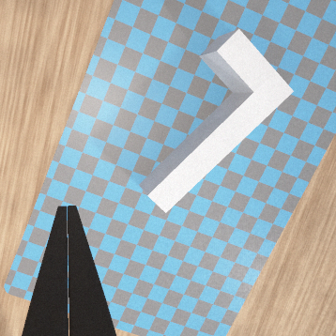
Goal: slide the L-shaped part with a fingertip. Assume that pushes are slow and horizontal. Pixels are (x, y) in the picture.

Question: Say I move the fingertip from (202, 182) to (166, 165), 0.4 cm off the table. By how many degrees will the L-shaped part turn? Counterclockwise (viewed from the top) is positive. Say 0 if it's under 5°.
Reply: -16
